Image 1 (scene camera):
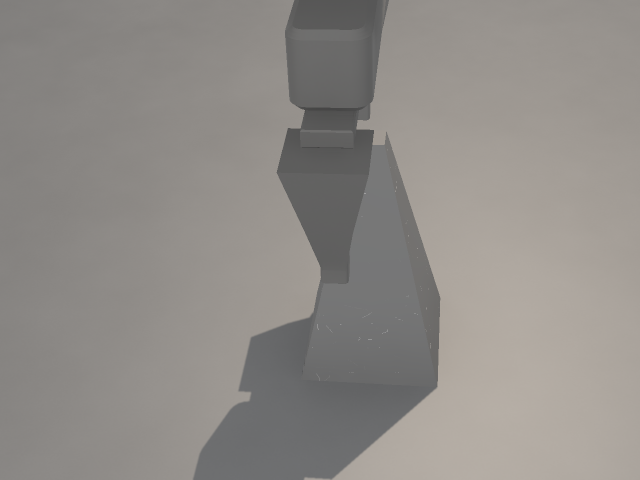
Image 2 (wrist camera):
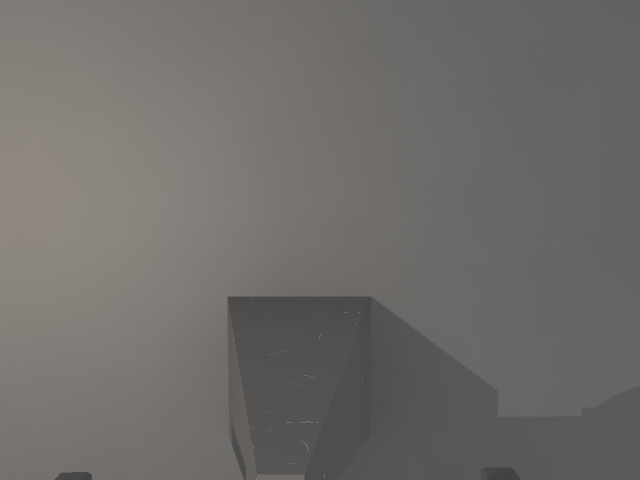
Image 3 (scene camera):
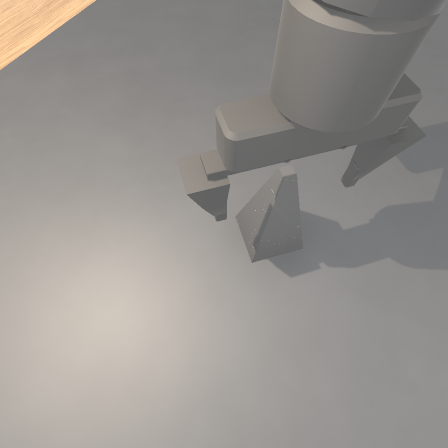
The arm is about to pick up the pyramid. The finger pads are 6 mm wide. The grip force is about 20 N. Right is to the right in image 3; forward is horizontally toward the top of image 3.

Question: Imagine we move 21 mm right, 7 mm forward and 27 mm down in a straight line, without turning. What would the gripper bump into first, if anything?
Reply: Nothing
